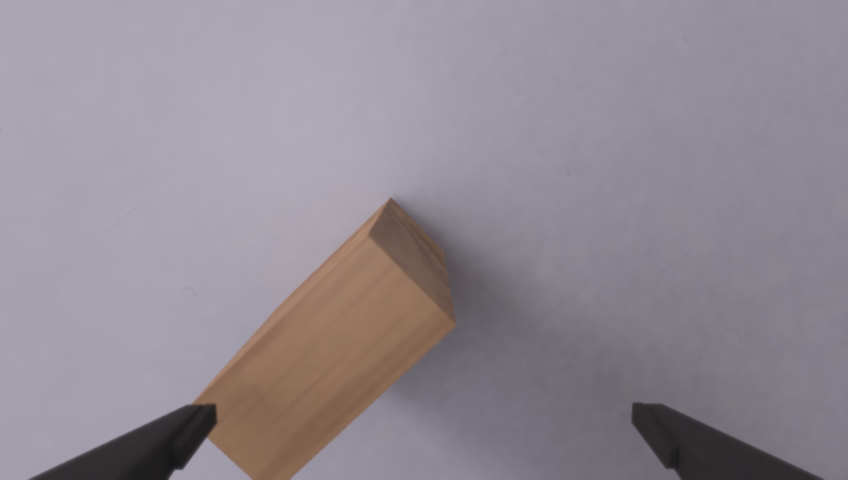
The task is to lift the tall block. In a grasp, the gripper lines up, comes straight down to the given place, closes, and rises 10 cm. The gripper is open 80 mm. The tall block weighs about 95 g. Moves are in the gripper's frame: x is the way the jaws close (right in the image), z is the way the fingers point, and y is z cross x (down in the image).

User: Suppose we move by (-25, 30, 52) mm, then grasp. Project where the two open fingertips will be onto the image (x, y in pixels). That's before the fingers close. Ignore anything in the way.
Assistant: (195, 436) and (477, 435)

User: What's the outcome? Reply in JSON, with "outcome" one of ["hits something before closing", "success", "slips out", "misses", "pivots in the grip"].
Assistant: {"outcome": "slips out"}
